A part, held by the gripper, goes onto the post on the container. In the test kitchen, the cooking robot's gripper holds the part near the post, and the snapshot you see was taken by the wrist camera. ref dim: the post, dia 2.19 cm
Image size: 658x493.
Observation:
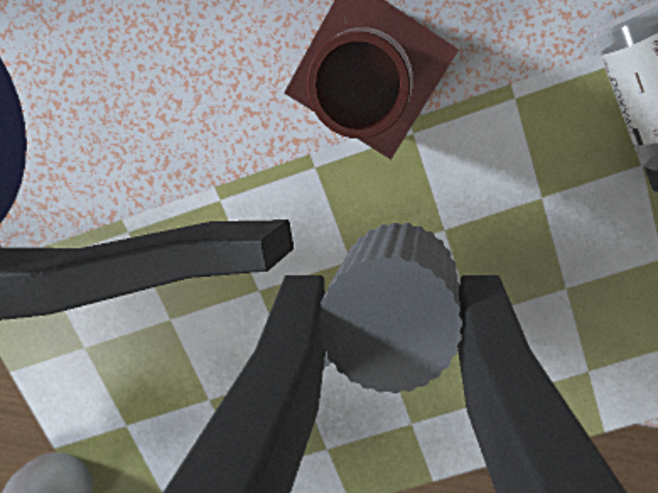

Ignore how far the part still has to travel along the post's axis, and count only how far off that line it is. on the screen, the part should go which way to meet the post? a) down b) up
b
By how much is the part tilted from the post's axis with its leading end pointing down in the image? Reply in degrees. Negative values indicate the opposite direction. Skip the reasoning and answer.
3
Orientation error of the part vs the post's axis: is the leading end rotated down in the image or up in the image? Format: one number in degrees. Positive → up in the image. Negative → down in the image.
-3
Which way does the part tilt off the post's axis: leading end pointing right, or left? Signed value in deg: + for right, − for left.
4
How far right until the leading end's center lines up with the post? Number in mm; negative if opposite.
-8.9
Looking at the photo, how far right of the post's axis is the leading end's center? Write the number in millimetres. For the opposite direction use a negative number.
8.9
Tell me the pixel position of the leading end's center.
(399, 279)
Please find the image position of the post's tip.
(358, 86)
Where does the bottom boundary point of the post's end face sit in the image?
(359, 137)
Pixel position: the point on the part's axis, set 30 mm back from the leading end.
(389, 325)
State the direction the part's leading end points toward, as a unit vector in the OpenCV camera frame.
[0.08, -0.27, 0.96]
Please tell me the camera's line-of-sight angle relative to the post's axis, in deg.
4°
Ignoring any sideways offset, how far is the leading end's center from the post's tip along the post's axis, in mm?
Unclear when looking along the axis: roughly 0 to 15 mm. A side view would settle it.
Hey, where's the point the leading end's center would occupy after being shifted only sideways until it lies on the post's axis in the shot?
(357, 87)
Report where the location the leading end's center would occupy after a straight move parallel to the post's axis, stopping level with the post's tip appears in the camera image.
(399, 273)
